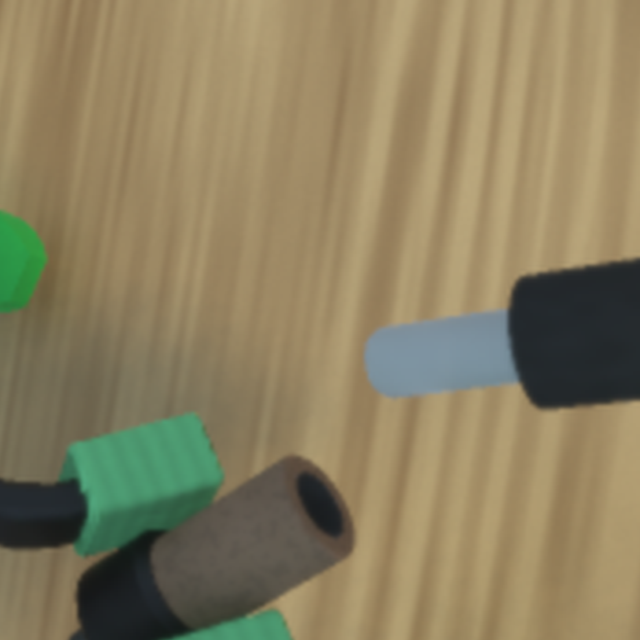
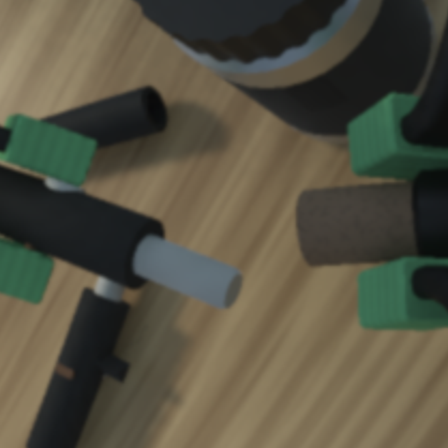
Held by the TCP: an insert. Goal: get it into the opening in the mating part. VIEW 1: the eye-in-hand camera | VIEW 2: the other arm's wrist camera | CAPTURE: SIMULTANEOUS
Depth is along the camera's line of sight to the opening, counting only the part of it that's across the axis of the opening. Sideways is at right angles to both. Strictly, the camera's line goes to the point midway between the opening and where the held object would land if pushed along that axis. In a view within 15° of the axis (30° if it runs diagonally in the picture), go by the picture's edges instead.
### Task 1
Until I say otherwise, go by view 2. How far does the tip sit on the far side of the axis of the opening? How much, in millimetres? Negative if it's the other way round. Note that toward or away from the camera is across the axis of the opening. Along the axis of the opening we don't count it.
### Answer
-1.7
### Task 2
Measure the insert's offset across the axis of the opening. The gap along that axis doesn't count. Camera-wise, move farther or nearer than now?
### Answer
Farther
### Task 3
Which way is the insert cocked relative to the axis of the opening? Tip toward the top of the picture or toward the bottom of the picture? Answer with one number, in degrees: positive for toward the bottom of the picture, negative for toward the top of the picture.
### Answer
23.9
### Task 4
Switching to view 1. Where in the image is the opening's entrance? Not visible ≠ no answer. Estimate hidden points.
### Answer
(320, 504)
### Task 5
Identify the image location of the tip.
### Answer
(380, 363)
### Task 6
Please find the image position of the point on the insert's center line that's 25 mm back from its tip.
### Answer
(603, 333)
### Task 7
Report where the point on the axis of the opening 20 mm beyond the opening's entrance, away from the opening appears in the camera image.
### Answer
(472, 411)
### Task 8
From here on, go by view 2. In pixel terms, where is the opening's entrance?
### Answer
(306, 228)
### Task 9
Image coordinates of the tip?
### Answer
(233, 290)
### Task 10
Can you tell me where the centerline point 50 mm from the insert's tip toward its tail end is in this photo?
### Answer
(6, 201)
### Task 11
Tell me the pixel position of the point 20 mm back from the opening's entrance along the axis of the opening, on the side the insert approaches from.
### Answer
(196, 237)
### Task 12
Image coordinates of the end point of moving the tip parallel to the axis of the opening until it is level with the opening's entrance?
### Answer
(308, 286)
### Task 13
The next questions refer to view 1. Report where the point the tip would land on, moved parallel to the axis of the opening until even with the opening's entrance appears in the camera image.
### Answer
(284, 426)
